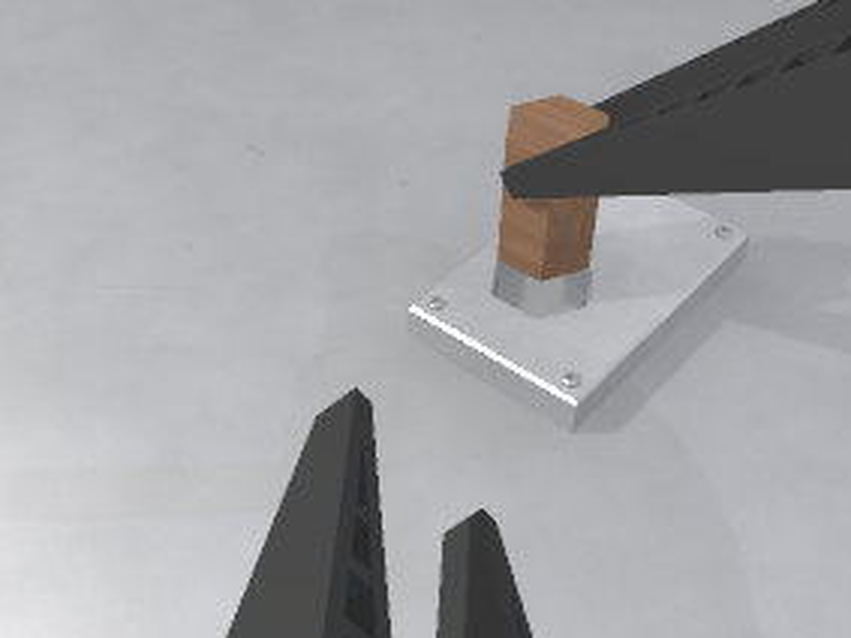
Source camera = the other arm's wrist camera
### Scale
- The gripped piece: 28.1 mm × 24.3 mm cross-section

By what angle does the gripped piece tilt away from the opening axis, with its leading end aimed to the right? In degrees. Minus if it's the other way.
0
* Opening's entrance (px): (542, 281)
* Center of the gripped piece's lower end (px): (544, 247)
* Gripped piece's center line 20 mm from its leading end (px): (551, 187)
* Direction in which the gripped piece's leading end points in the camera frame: [0.00, 0.67, 0.74]
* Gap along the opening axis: 0.9 cm
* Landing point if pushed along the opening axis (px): (541, 273)
